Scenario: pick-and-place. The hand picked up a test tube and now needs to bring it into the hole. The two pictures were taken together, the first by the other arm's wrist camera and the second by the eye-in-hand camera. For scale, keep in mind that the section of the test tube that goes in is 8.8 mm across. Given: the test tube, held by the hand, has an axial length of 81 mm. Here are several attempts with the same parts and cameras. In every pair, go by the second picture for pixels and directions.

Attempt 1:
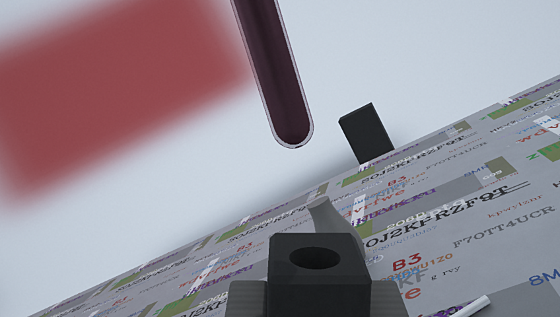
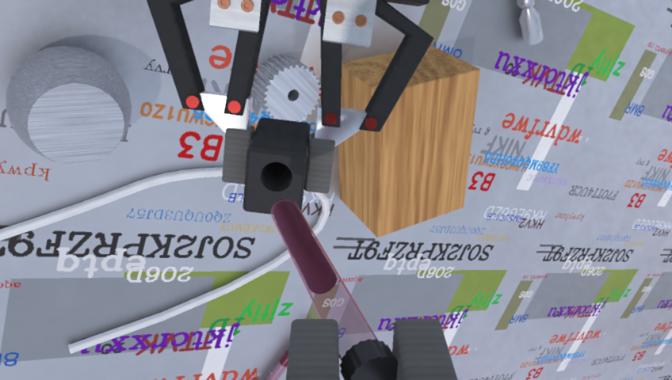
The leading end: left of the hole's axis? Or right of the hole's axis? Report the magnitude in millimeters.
right, 4 mm
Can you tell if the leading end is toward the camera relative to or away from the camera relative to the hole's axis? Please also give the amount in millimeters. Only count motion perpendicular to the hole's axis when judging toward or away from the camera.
toward, 1 mm
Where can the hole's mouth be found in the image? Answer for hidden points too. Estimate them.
(276, 177)

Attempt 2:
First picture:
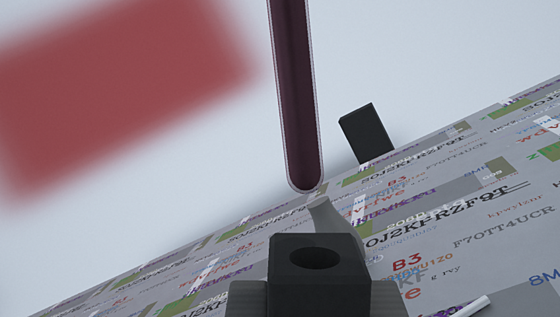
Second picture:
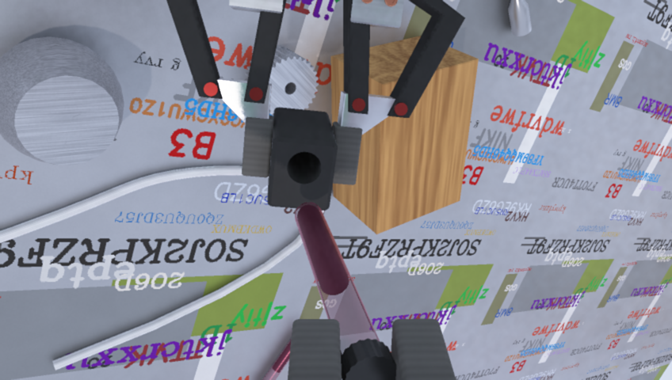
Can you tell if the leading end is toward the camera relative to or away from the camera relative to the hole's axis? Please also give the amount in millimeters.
away, 10 mm
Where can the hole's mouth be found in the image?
(304, 168)

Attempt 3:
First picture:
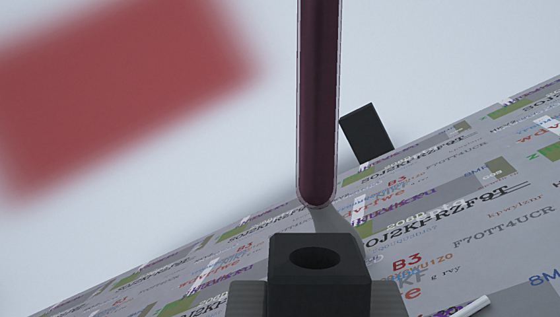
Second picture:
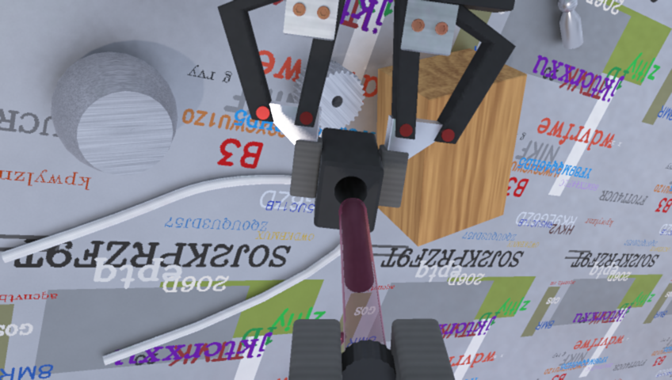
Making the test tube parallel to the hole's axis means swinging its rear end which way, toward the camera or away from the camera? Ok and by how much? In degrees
0 degrees
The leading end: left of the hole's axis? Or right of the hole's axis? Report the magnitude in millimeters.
0 mm
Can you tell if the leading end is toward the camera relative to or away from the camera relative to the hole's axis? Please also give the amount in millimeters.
0 mm
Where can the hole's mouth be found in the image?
(350, 191)

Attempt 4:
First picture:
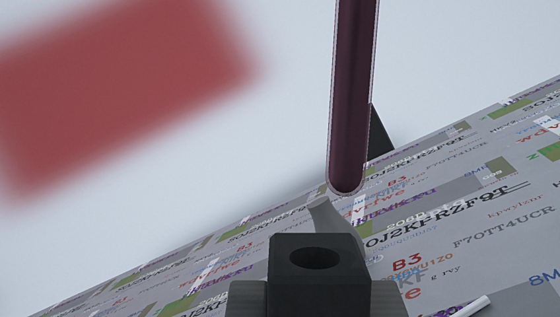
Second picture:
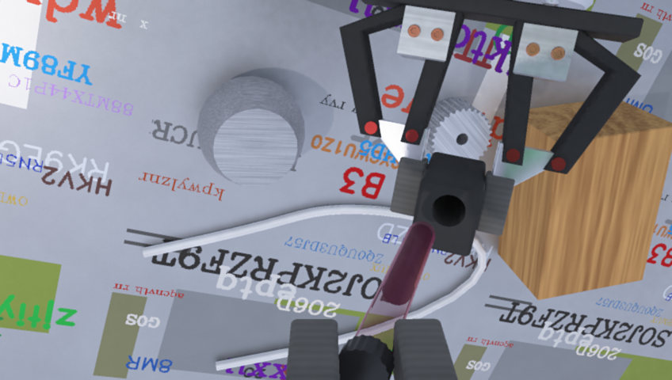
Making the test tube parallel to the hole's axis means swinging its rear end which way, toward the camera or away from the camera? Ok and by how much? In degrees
0 degrees
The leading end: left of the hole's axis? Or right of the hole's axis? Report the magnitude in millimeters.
left, 6 mm
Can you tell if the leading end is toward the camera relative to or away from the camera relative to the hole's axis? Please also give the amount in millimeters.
away, 4 mm
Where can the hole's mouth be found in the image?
(448, 210)
